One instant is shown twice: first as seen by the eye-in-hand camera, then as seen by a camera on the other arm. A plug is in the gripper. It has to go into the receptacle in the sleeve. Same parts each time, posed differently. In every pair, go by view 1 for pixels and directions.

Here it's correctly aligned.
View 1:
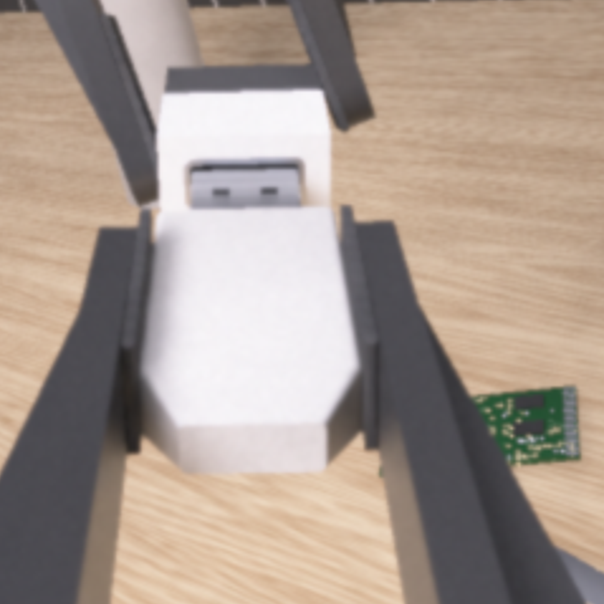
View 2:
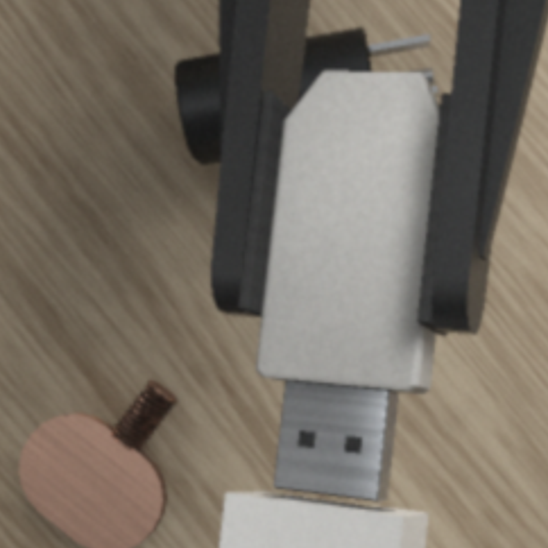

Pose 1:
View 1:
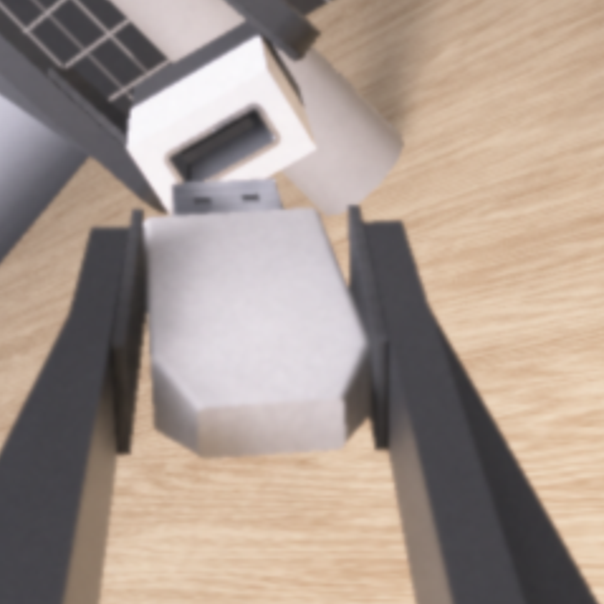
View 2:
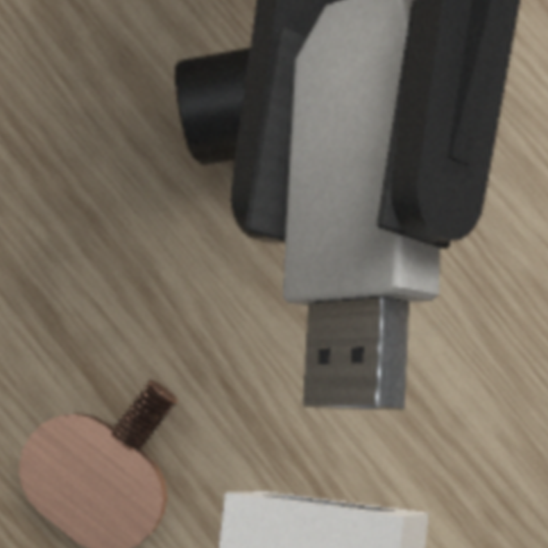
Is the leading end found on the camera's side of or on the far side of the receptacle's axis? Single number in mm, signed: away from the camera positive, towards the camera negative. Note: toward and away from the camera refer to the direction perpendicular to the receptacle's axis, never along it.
1.7
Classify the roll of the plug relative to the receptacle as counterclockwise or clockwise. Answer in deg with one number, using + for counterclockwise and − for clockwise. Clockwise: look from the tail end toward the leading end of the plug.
-29
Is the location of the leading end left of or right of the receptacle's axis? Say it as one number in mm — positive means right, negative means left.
-0.4
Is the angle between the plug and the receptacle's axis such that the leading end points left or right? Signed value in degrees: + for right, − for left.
-3
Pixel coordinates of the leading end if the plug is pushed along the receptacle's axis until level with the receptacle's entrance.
(220, 161)

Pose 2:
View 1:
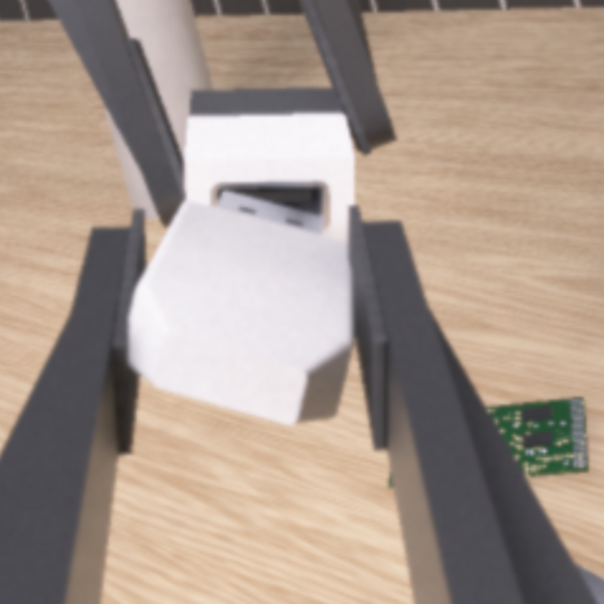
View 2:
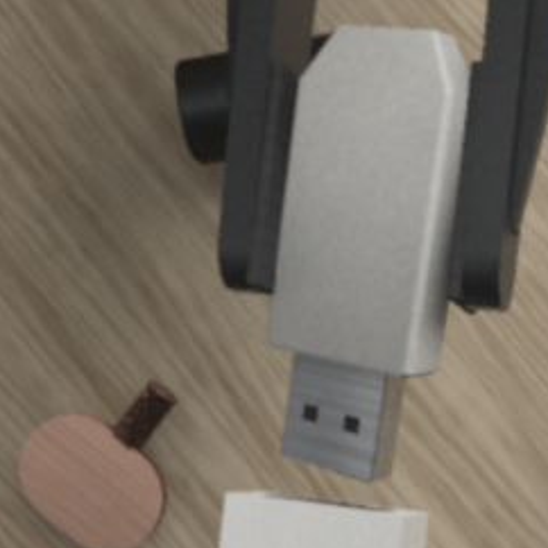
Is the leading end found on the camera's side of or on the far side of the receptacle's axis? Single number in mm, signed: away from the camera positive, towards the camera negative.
-0.1
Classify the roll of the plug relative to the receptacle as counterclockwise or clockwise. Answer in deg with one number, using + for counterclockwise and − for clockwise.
-14
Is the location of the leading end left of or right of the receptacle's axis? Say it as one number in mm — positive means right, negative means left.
-0.2
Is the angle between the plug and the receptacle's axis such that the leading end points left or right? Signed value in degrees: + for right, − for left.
5
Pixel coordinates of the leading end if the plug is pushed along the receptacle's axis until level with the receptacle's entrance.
(268, 206)

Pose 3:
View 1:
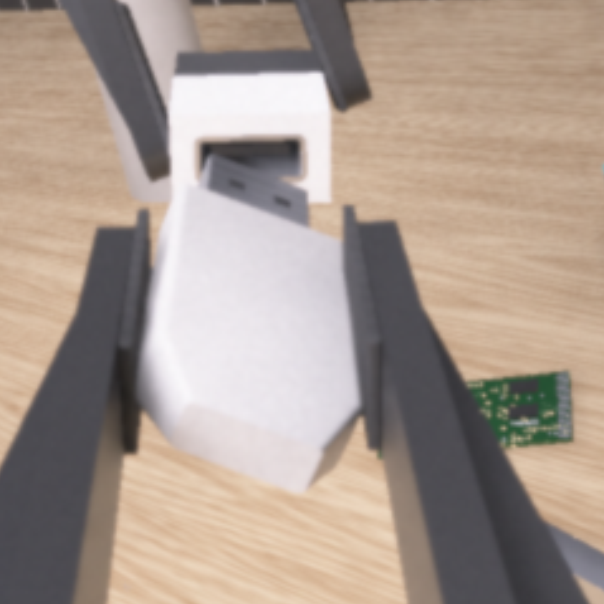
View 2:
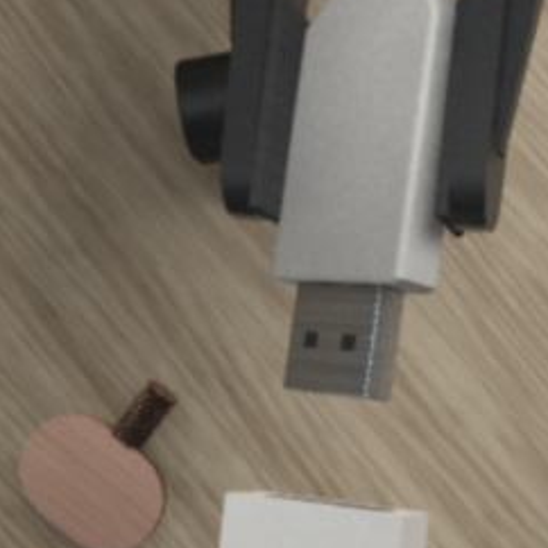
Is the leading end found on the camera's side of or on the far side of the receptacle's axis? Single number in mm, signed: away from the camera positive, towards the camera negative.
-1.8
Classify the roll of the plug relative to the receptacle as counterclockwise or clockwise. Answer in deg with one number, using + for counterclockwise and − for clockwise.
-23
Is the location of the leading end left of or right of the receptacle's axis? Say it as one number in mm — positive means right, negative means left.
0.1
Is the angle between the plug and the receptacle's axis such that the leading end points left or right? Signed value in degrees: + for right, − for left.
2
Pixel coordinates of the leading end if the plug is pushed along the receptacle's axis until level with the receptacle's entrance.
(250, 145)
